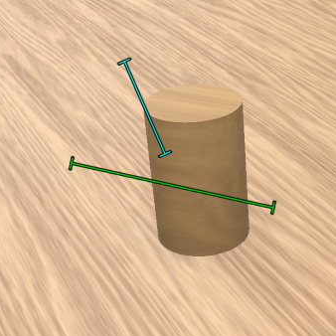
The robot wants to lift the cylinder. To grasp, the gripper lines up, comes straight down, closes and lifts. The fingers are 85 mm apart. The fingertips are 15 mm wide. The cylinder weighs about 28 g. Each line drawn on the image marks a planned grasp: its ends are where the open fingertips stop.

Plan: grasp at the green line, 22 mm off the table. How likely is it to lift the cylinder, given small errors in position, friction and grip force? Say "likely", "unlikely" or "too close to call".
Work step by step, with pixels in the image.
Open fingertips: [71, 163] and [273, 207]
Way in: clear.
The fingers overlap it by 30 mm from their tips.
Width at the pads: 33 mm
Once gripped, the pads press on it about 5° from head-on.
Weight: about 28 g
Center of mass: [198, 169], 8 mm horizontally from the middle of where it's gripped
The pads can hold that.
Answer: likely
